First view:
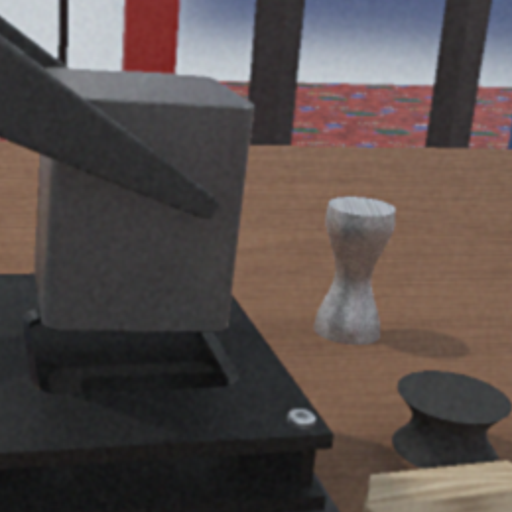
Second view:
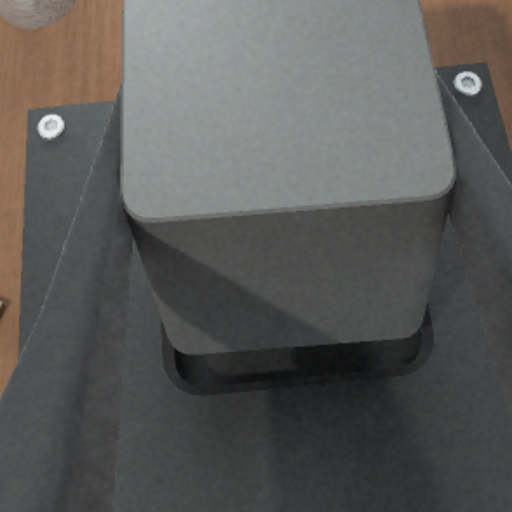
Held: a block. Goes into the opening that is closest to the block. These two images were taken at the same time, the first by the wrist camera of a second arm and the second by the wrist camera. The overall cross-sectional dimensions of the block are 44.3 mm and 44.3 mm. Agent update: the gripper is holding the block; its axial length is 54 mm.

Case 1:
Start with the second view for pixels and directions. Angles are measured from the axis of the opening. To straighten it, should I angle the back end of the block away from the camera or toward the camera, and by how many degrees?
Toward the camera, 2 degrees
